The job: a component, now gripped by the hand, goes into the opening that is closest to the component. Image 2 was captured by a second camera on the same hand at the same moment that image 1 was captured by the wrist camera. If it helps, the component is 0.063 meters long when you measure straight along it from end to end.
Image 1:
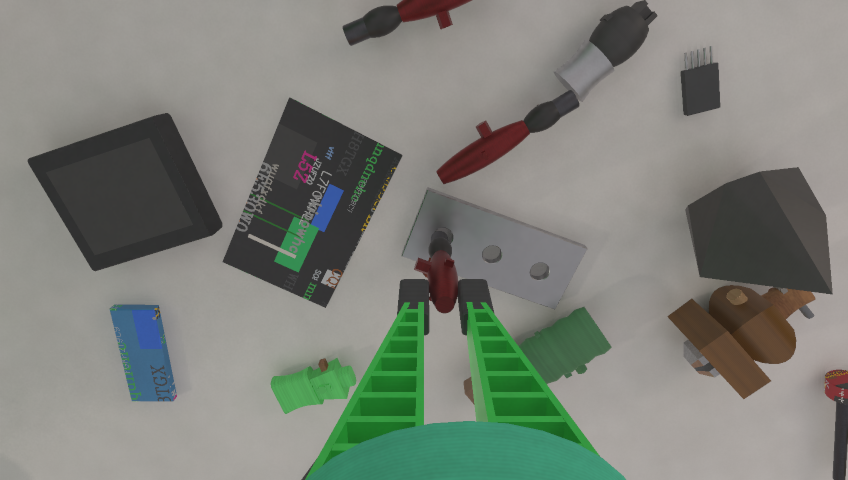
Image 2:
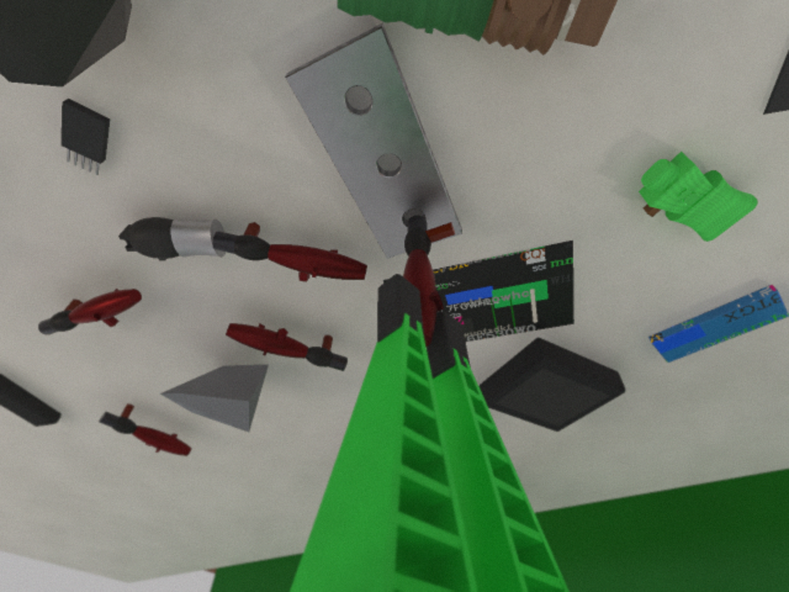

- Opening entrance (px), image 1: (443, 237)
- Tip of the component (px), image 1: (439, 238)
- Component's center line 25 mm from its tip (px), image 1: (441, 260)
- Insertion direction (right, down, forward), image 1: [0.00, -0.35, 0.94]
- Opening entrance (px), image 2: (413, 218)
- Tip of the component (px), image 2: (417, 223)
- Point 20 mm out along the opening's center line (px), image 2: (413, 248)
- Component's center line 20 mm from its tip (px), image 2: (417, 253)
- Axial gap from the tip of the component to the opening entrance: 1.2 mm
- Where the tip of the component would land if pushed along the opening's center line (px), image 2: (417, 221)
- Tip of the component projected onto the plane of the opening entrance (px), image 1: (439, 237)

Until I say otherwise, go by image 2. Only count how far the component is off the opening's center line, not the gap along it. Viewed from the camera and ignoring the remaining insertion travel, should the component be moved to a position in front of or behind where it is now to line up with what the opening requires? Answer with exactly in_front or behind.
in_front

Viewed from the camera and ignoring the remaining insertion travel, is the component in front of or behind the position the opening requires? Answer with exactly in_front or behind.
behind

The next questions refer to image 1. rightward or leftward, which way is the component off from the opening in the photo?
leftward

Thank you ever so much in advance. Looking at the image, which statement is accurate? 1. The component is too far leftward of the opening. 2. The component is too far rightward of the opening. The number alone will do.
1
